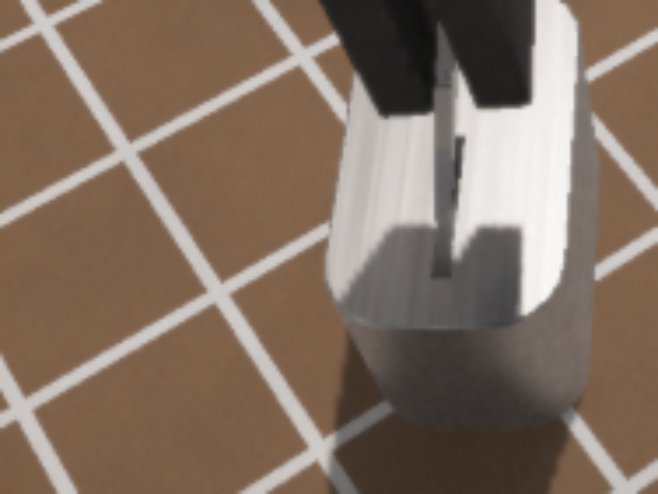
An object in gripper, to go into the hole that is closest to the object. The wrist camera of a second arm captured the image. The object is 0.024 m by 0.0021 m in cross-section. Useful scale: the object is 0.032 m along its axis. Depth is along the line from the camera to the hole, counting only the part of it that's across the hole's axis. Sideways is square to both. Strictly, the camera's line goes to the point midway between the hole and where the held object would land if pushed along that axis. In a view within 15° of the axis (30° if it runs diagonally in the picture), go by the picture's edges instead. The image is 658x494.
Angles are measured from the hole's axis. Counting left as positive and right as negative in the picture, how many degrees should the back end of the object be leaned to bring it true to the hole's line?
9°
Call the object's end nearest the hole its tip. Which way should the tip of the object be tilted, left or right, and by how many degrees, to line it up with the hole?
Right, 9 degrees
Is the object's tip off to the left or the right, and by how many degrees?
The left, 9°
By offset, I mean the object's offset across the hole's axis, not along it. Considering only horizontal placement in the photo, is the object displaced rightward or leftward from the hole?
It's displaced rightward.
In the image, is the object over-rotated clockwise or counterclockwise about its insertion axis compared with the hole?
counterclockwise
